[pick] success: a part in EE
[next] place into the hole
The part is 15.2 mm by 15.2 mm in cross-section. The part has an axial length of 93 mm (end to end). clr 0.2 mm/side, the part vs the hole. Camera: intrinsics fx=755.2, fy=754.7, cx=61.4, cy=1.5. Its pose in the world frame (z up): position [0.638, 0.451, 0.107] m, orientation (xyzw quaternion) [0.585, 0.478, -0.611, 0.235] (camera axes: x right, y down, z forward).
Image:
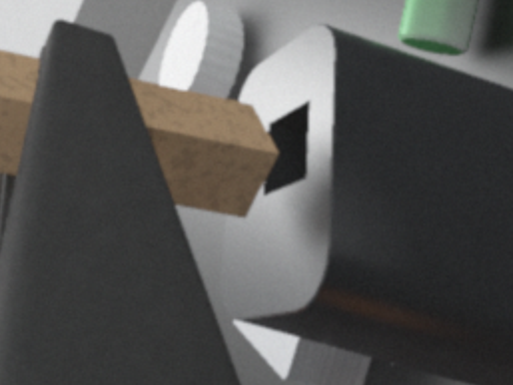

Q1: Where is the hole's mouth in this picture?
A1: (286, 148)
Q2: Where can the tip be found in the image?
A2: (249, 160)
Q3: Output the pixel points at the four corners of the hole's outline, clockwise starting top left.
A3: (268, 123), (310, 99), (306, 178), (263, 196)
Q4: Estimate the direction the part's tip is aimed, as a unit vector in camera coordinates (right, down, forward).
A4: [0.96, 0.22, 0.19]
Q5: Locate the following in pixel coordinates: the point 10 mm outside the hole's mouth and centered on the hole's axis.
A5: (239, 134)
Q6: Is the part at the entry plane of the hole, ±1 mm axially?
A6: no
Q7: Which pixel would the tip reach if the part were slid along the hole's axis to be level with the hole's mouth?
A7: (284, 170)
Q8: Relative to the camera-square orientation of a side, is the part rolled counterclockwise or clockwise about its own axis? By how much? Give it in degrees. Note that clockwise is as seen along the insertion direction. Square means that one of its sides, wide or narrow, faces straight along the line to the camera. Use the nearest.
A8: 34° clockwise
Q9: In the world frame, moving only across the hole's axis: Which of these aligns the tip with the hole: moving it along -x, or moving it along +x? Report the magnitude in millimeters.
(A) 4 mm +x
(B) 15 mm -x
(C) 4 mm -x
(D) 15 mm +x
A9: C
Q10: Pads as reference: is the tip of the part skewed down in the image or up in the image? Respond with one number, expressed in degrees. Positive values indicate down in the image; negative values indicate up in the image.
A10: -3
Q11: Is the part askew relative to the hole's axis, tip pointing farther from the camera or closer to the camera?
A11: farther
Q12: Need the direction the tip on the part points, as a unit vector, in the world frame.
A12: [-0.10, 0.00, -1.00]
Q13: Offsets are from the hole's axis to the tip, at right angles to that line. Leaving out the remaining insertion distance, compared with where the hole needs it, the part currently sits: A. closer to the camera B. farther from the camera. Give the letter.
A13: A
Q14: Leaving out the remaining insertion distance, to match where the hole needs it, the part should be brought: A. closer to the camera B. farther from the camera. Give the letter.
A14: B
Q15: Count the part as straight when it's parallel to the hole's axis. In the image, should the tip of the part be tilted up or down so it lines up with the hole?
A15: down
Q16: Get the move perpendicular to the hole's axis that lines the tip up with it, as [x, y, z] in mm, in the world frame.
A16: [-4.4, 0.1, 0.0]
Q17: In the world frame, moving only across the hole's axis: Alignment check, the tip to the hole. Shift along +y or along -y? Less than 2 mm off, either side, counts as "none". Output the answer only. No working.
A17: none
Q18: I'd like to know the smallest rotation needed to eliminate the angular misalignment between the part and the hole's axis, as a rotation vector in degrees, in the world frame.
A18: [0, -6, 0]
